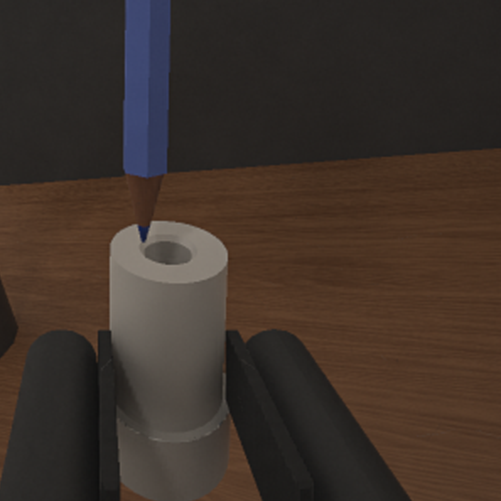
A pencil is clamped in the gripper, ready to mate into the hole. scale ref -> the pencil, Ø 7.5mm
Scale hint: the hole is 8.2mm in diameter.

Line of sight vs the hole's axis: 61°
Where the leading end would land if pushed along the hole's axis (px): (143, 264)

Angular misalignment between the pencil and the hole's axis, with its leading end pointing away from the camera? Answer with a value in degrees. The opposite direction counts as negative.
0
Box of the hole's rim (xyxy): [144, 236, 192, 261]
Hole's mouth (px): (168, 248)
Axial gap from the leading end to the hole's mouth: 0.004 m
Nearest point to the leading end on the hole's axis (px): (168, 226)
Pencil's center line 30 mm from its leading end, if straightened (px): (146, 57)
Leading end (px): (143, 241)
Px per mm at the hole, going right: 5.9
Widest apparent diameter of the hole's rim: 48 px
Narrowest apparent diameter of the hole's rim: 25 px

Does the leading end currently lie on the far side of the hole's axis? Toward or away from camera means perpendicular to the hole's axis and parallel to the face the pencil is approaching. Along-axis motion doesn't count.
No

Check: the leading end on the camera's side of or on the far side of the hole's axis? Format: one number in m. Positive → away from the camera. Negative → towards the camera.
-0.005
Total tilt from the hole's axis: 0°
